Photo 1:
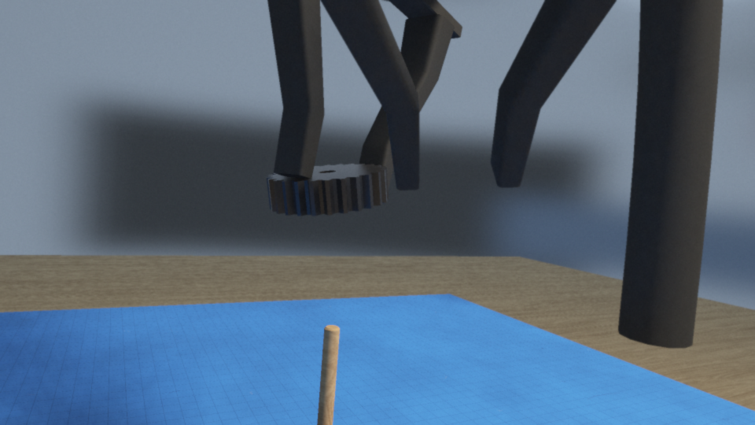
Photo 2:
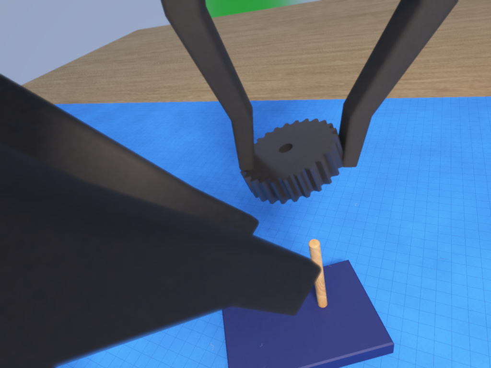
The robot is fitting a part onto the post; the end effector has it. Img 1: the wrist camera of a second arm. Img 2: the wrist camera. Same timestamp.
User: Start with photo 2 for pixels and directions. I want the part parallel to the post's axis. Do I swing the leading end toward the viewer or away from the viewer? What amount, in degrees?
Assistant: 1° away
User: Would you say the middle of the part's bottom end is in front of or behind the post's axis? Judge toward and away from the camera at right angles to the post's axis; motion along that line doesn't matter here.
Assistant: behind
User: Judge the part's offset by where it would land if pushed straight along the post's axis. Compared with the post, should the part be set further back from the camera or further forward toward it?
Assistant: Further forward
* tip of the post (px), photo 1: [332, 326]
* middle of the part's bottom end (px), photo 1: [329, 202]
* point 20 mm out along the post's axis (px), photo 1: [336, 274]
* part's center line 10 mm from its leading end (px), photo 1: [327, 175]
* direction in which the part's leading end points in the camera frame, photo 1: [0.07, 0.98, 0.21]
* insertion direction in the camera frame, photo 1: [-0.08, 1.00, 0.05]
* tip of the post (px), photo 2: [313, 242]
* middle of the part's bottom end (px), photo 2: [294, 168]
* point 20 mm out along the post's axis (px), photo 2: [310, 214]
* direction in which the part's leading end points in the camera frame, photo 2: [0.42, 0.73, 0.53]
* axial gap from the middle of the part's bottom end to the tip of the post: 46.8 mm
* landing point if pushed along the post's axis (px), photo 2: [306, 240]
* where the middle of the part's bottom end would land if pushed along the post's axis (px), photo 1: [320, 327]
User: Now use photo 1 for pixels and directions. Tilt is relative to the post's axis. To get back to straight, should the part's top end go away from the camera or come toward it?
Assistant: Away
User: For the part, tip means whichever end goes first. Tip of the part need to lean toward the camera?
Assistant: Yes
